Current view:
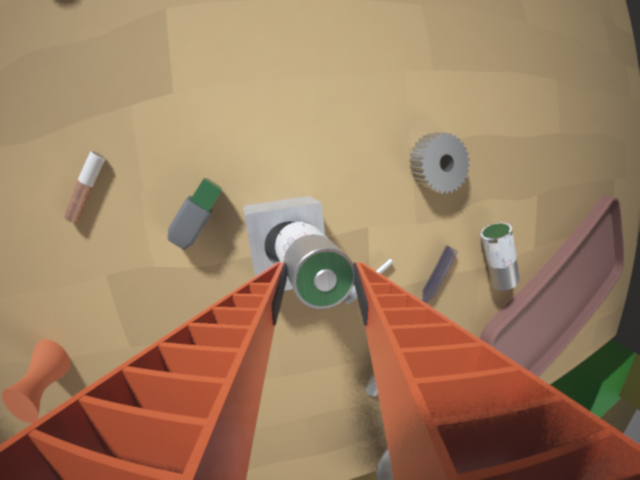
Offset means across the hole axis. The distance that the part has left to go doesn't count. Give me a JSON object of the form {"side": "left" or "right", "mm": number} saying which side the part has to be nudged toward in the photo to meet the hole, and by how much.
{"side": "left", "mm": 5.2}
